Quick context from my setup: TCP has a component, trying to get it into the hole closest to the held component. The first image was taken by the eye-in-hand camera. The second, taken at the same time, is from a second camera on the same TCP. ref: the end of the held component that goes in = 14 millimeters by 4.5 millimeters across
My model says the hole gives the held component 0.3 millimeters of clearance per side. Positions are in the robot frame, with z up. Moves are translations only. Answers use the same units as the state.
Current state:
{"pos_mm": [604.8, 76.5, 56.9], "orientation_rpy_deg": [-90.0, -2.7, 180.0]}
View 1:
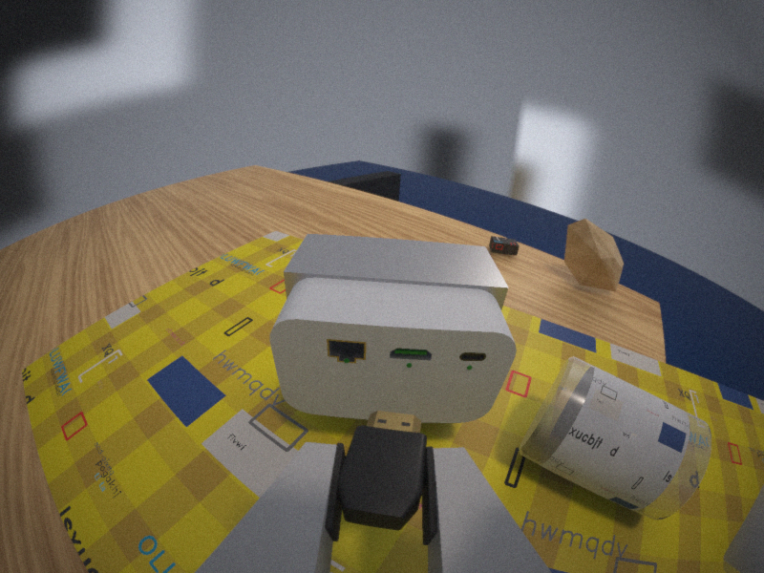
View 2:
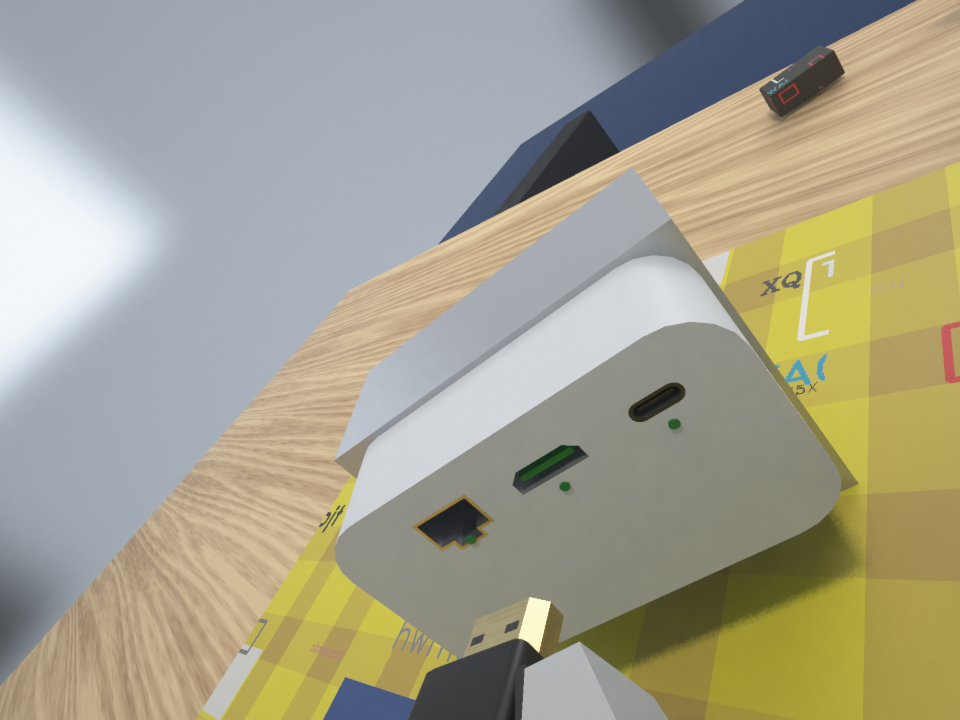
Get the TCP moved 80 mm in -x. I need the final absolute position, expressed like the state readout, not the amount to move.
[524.8, 76.5, 56.9]
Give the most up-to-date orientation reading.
[-90.0, -2.7, 180.0]
